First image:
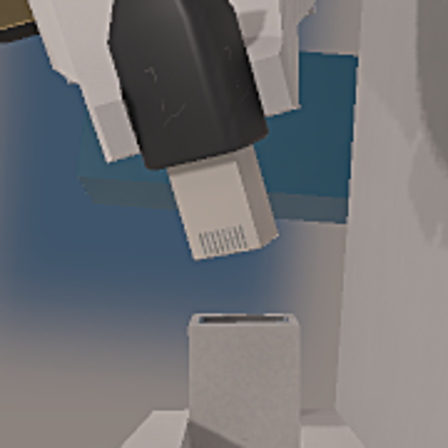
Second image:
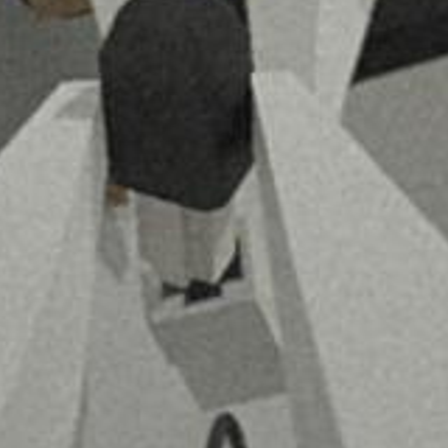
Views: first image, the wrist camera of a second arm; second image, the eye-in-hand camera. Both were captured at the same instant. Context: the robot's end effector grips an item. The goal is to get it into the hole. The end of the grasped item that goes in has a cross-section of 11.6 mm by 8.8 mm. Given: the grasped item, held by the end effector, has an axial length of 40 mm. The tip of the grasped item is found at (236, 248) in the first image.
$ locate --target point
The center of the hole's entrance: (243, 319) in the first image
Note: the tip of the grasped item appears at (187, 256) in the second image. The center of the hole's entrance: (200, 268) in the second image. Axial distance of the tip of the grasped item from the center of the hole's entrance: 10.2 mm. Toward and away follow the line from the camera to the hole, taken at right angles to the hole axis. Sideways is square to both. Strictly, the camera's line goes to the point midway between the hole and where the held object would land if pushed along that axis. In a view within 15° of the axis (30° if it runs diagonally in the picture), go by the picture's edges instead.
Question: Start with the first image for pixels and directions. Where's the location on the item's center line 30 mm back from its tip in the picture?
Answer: (179, 55)

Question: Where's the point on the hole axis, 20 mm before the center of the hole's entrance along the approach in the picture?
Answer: (242, 183)

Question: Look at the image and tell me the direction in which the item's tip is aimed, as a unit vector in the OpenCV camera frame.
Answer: [0.27, 0.94, 0.21]

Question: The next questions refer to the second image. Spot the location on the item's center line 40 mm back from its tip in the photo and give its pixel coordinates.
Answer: (172, 10)

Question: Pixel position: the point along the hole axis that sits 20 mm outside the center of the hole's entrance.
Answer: (156, 180)

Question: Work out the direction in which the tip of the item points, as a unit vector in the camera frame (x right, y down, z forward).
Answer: [0.04, 0.88, 0.47]

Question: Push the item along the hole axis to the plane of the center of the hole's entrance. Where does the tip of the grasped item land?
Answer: (209, 299)

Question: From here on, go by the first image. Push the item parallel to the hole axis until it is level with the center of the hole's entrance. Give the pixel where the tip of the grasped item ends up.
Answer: (237, 314)

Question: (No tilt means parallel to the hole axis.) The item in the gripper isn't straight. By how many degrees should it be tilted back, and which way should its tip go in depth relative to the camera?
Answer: 8°, tip toward the camera

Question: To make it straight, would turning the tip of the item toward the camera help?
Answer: Yes

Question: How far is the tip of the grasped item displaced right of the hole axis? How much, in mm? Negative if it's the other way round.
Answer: -1

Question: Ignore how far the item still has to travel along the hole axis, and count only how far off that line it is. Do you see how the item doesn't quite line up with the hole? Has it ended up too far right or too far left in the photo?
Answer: It's ended up too far left.

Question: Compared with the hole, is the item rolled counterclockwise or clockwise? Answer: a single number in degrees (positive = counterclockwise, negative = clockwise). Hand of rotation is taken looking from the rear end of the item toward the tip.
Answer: -28

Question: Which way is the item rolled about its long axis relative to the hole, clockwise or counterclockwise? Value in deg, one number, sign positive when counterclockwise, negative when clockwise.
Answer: -28

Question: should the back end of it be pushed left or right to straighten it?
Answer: right

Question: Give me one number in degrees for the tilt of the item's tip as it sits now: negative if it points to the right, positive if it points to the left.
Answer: -16°

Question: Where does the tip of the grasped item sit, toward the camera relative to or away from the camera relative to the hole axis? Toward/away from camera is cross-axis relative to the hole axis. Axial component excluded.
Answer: Away

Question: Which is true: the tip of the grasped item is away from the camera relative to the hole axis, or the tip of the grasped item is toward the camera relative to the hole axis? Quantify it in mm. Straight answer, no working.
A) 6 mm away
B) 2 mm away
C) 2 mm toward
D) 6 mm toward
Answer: A
